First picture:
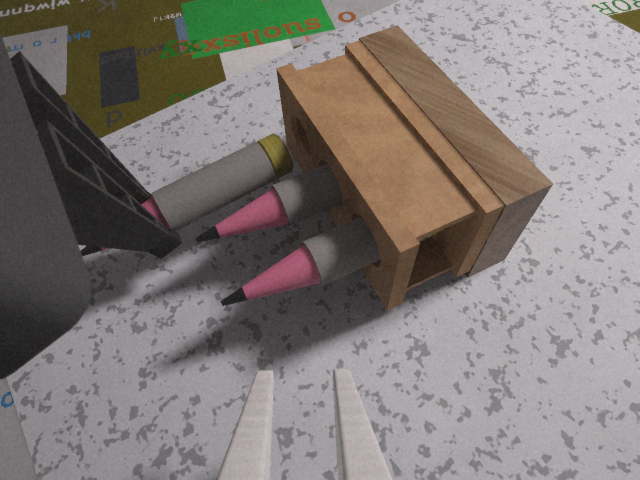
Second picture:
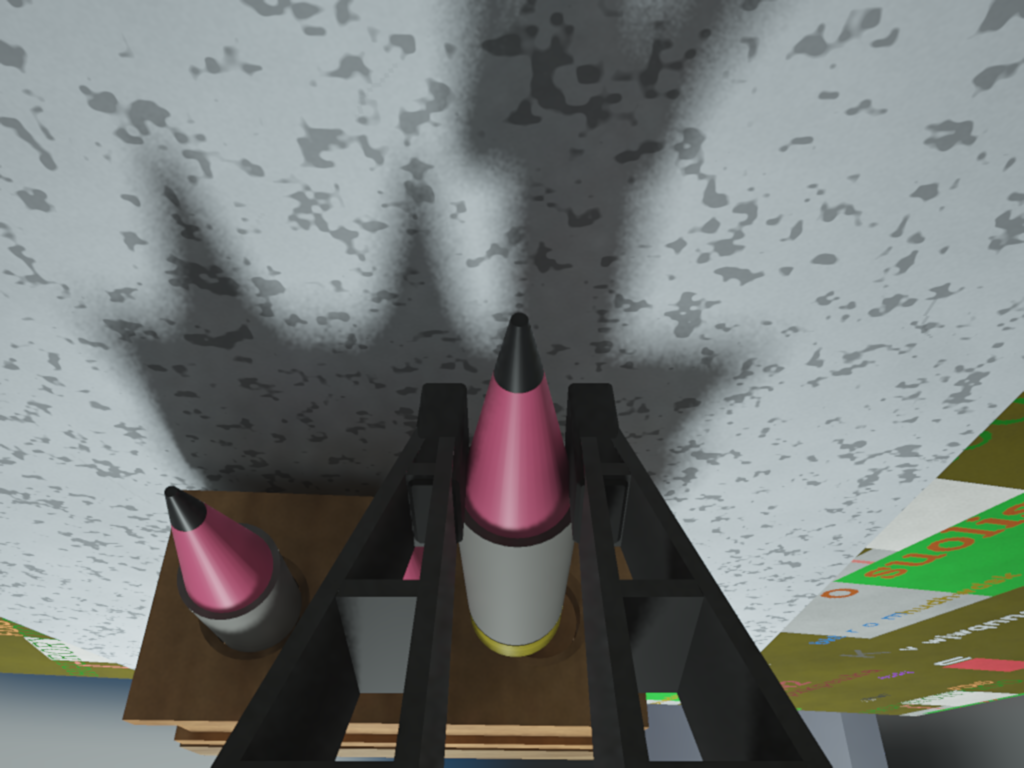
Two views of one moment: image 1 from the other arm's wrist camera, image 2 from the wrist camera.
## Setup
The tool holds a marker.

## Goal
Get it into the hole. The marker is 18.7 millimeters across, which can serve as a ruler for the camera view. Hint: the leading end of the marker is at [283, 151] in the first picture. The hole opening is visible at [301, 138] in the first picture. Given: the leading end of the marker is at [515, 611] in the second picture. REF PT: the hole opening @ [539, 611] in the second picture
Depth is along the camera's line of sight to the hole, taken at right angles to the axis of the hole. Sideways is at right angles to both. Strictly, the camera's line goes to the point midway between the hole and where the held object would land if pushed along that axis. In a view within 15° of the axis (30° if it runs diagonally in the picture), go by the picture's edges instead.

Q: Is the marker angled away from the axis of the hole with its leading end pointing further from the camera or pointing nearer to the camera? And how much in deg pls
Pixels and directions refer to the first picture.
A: further, 2°
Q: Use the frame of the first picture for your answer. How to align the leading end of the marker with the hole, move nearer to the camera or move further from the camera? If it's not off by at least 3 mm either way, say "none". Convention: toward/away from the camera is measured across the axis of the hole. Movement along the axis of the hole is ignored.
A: further
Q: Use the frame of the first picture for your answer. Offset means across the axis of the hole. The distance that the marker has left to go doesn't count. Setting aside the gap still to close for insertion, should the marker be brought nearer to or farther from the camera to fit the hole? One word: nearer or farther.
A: farther
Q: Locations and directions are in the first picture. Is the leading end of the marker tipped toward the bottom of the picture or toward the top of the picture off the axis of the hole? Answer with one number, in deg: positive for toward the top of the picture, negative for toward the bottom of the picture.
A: 6
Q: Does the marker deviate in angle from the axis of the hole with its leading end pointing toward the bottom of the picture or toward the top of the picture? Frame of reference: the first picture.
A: up
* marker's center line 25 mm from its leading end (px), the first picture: [234, 177]
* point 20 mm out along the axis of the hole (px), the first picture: [261, 154]
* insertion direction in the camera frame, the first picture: [0.90, -0.39, 0.20]
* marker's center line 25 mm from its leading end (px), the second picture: [516, 568]
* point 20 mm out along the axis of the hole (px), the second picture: [551, 585]
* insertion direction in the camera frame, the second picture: [-0.09, 0.52, 0.85]
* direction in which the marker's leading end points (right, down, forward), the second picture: [0.00, 0.56, 0.83]
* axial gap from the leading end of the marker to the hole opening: 11.1 mm
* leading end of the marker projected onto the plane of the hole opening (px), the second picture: [510, 624]
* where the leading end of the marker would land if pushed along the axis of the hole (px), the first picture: [306, 143]
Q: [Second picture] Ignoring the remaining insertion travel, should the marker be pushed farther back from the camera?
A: Yes.
